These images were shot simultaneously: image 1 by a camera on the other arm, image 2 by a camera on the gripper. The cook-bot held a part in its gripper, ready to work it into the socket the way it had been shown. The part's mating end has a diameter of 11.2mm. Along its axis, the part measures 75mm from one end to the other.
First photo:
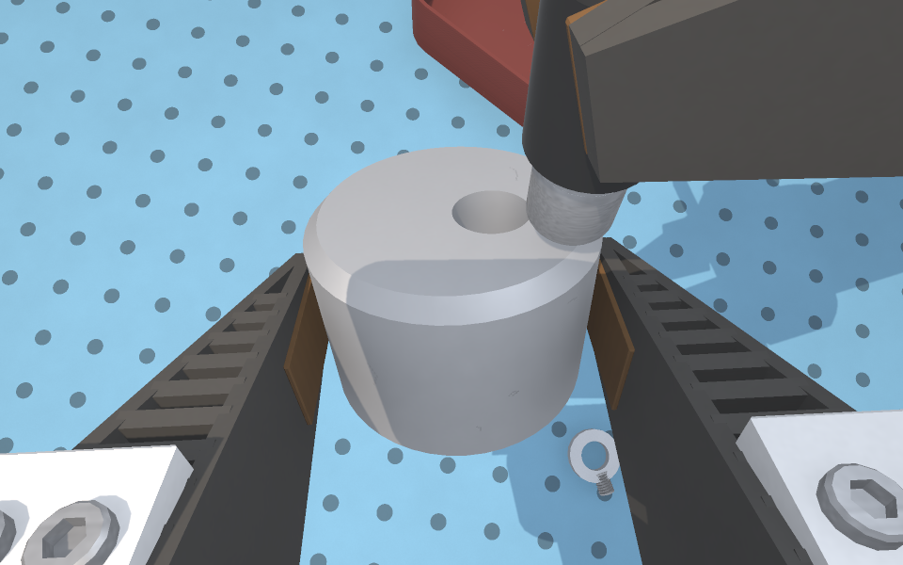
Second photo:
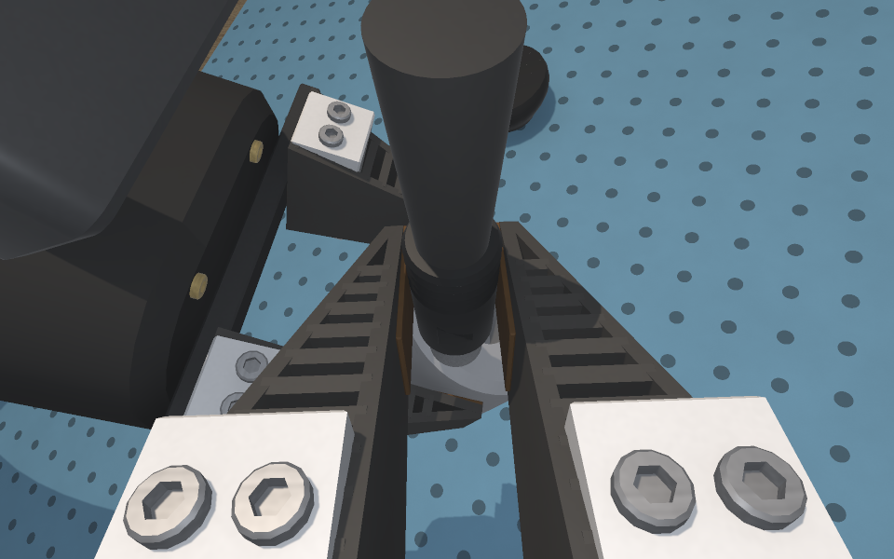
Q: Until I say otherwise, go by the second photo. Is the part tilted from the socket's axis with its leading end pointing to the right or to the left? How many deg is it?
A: right, 20 deg
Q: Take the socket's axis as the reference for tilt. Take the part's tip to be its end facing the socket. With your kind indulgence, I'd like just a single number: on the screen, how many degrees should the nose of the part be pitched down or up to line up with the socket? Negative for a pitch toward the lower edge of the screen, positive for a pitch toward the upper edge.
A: +2°
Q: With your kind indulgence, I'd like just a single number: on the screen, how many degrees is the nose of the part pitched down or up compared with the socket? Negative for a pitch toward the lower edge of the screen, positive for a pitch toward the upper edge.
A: -2°
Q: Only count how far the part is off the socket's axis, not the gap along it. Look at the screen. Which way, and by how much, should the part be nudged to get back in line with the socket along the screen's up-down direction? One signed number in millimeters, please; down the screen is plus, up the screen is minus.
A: -7.9 mm
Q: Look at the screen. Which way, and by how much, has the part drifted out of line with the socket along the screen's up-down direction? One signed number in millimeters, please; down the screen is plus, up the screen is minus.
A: +7.9 mm
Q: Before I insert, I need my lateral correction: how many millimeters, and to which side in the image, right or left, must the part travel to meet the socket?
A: 9.3 mm, right
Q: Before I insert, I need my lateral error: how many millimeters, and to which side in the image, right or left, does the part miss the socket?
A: 9.3 mm, left
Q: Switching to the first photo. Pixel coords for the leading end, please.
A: [569, 210]
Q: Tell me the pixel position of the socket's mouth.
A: [491, 210]
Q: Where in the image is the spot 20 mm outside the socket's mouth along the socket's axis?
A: [492, 69]
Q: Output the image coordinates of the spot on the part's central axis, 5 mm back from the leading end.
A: [576, 185]
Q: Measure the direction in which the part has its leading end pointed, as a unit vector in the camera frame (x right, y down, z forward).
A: [0.02, 0.49, 0.87]
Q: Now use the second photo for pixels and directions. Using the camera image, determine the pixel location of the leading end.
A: [455, 342]
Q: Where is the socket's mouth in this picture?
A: [487, 320]
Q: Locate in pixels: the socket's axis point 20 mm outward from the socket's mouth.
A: [525, 286]
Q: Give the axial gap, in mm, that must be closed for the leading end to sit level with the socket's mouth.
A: 4.5 mm
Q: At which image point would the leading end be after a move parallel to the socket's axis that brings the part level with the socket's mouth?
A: [449, 348]
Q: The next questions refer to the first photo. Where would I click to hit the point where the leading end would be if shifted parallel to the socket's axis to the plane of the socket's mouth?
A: [565, 239]
